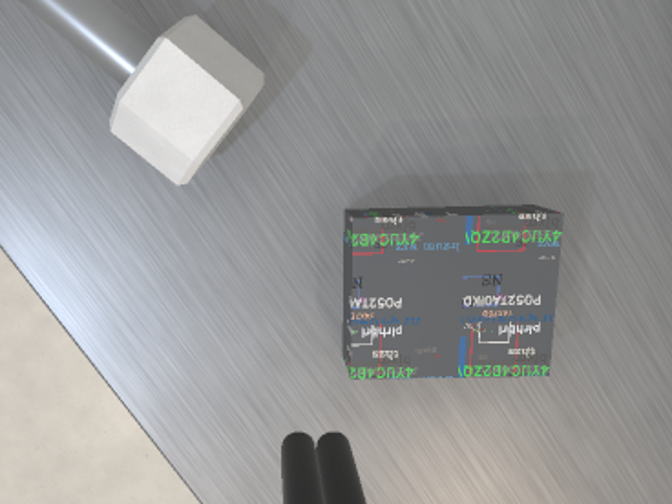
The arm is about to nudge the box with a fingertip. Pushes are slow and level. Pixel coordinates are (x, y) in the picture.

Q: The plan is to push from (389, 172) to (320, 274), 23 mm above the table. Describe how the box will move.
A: It slides, and turns counterclockwise by about 25° (seen from above).

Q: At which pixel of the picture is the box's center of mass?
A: (444, 290)

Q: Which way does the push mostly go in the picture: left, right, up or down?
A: down
